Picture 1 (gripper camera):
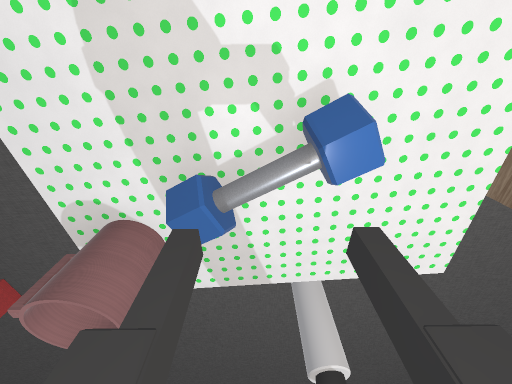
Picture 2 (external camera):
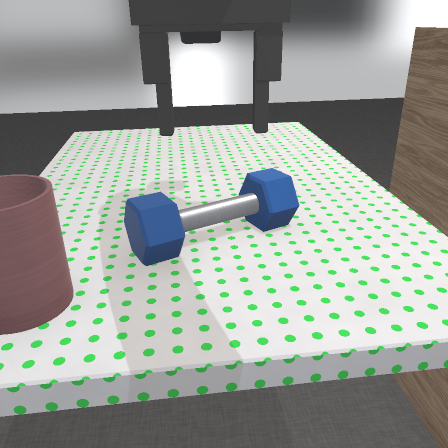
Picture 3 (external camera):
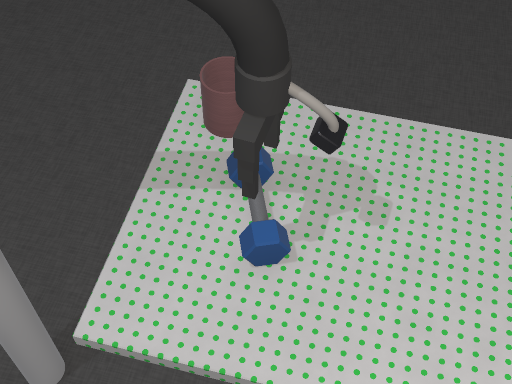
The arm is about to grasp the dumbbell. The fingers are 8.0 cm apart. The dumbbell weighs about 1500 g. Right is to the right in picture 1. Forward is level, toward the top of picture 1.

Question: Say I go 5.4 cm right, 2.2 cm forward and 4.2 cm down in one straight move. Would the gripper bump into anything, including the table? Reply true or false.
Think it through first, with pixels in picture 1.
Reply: Path of the gripper's tip: (274, 239) to (351, 171)
Height above the table: 11.6 cm to 7.4 cm
Nothing is in the way.
Answer: false
